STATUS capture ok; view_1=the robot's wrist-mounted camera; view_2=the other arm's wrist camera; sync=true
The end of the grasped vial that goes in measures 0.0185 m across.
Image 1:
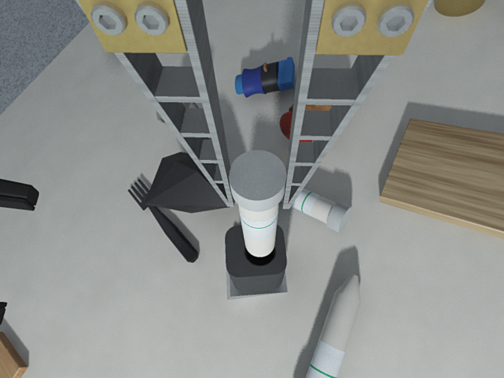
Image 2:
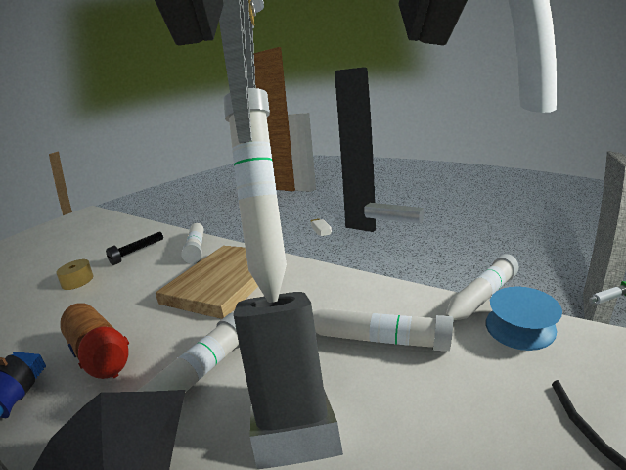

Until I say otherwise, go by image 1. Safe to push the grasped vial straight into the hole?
Yes. It's lined up and straight, so slide it straight in.

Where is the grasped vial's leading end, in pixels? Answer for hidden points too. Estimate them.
x=260, y=249

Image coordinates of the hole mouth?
x=260, y=249

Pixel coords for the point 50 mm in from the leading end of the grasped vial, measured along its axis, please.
x=259, y=223

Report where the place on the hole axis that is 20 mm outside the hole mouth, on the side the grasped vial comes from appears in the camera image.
x=259, y=240

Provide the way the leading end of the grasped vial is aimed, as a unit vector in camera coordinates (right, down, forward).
[0.03, 0.45, 0.89]

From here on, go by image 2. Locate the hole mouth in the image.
x=272, y=301

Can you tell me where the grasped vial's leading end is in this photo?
x=272, y=301

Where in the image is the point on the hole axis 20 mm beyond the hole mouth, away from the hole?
x=266, y=261

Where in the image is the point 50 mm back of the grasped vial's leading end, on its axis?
x=257, y=198

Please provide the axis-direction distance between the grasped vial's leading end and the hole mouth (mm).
0.2 mm

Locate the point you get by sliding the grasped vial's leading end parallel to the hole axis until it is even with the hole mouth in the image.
x=272, y=301

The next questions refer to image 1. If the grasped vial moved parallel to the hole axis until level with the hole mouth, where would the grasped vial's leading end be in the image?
x=260, y=249

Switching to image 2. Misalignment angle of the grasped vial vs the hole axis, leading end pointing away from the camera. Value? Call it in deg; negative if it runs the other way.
0
